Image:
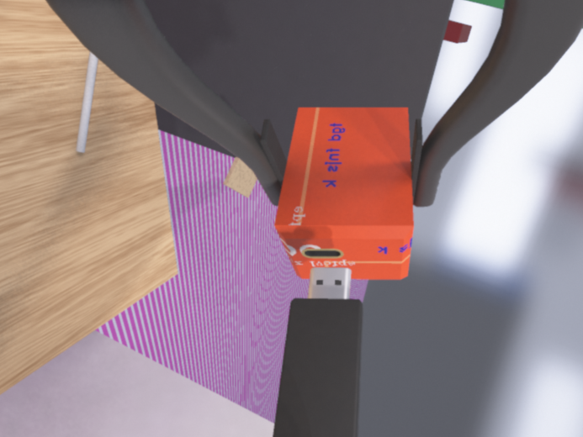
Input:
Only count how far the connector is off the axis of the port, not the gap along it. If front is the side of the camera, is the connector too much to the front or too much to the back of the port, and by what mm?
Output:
Too much to the front, 12.2 mm.
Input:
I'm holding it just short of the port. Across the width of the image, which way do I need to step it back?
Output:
To the left.
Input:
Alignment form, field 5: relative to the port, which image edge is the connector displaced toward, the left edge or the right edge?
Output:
Right edge
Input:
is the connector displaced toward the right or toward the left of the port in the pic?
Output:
toward the right
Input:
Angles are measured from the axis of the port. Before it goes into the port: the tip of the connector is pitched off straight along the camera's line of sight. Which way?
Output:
Toward the lens
